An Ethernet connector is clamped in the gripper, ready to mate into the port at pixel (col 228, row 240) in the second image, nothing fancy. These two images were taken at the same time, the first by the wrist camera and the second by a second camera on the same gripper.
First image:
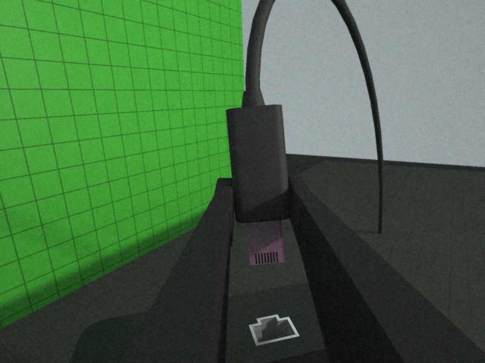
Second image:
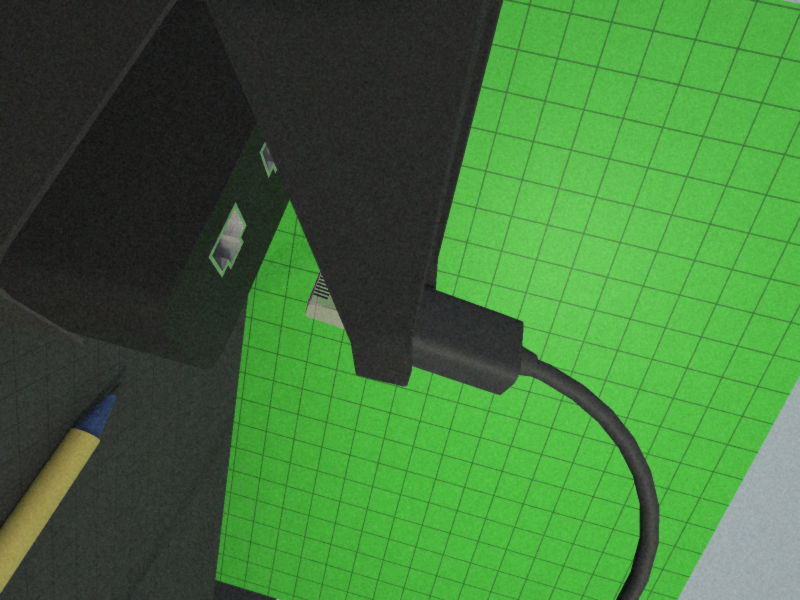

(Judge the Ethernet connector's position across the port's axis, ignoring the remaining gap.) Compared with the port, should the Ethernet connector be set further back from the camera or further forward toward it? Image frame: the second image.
Further forward

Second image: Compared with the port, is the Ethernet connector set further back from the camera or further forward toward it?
Further back

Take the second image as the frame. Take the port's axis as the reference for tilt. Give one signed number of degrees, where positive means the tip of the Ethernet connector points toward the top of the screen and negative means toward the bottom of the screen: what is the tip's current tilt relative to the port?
5

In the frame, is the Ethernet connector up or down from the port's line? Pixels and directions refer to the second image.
It's down from the line in the frame.

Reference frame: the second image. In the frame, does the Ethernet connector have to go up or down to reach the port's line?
It has to go up in the frame.

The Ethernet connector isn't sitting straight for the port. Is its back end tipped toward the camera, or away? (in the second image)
Away

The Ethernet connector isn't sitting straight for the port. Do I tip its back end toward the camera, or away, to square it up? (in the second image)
Toward
